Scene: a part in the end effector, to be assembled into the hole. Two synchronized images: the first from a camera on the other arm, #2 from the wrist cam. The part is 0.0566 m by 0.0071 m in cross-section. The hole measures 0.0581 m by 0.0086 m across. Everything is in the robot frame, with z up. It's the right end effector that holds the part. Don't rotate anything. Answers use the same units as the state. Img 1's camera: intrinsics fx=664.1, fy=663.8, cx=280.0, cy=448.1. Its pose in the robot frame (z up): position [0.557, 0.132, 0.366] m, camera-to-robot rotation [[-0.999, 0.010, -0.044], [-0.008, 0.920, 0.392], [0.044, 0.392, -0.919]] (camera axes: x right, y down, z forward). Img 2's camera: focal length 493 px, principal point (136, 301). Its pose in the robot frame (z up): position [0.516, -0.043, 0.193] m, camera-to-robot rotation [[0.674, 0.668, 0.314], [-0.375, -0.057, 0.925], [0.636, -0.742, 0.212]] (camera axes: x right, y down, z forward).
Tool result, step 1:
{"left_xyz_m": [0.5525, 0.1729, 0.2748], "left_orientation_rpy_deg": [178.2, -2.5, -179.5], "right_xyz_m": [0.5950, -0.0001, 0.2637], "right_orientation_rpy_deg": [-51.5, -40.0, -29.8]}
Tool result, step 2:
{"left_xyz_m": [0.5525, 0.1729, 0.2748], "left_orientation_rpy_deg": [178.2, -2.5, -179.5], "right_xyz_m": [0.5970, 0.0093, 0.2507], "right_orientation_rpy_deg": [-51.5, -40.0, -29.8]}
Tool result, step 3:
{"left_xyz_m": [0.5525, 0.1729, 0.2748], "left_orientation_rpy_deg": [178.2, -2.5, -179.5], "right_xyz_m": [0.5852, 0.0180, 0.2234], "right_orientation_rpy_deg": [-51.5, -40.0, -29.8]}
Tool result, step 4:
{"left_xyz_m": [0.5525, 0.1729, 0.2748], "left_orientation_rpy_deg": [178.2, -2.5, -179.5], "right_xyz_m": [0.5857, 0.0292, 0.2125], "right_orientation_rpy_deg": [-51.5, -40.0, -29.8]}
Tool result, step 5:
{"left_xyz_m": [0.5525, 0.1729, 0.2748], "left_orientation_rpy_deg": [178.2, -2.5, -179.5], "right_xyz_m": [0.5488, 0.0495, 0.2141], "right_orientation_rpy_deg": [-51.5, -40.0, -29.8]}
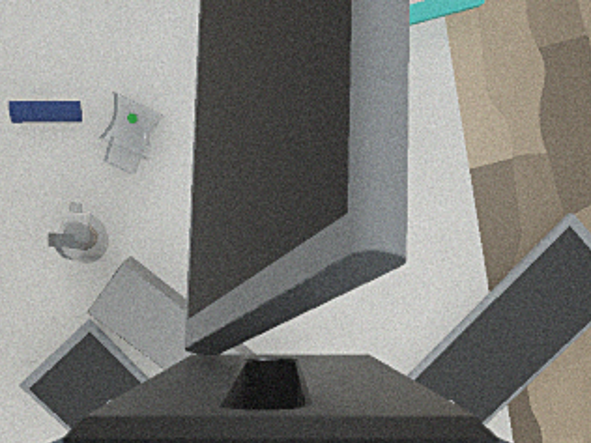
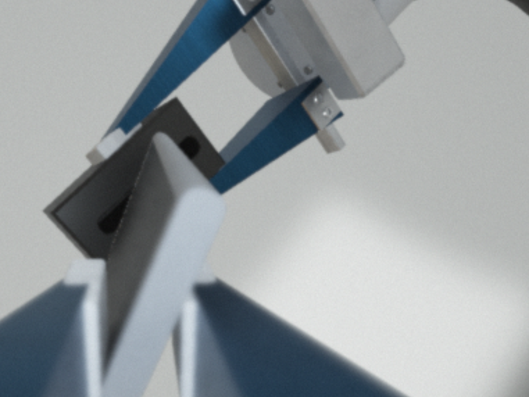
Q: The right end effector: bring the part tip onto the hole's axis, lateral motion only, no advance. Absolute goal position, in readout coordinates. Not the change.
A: [0.5494, 0.0478, 0.2233]

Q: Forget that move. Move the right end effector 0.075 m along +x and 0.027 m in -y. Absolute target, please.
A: [0.6238, 0.0225, 0.2141]
